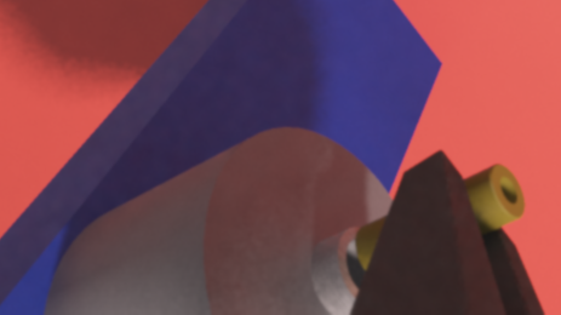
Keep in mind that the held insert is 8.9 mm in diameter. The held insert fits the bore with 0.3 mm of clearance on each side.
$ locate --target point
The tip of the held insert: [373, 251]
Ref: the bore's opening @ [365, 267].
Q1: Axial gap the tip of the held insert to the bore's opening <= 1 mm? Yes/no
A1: Yes
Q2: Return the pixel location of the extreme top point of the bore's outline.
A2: [355, 239]
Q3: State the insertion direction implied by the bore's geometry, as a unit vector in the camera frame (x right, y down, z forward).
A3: [-0.77, 0.44, 0.46]
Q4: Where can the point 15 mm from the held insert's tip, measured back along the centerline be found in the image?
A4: [444, 219]
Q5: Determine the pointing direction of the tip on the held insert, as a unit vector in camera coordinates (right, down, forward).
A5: [-0.76, 0.46, 0.46]
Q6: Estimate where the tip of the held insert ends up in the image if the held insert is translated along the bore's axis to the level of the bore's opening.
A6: [372, 252]
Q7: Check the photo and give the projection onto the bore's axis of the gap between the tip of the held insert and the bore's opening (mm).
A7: 0.3
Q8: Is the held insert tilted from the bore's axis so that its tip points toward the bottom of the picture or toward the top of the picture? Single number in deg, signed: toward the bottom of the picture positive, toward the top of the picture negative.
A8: 1
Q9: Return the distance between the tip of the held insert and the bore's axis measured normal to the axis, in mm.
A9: 3.6
